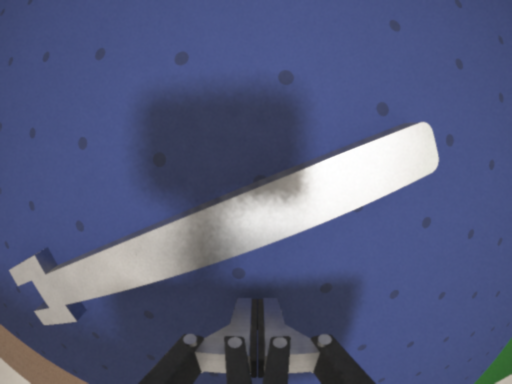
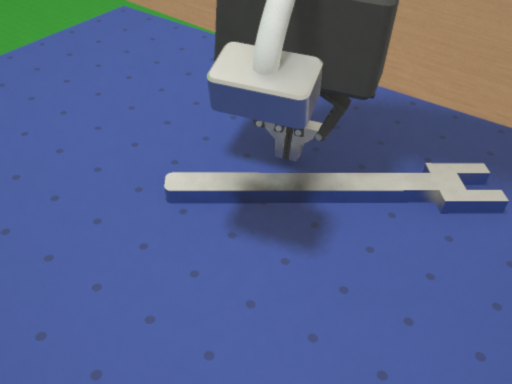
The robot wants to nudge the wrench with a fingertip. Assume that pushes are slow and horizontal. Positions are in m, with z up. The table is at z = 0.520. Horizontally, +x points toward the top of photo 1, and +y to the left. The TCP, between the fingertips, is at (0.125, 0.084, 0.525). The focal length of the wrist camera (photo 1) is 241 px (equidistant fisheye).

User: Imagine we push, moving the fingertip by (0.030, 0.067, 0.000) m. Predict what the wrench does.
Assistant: It slides along with almost no turn.
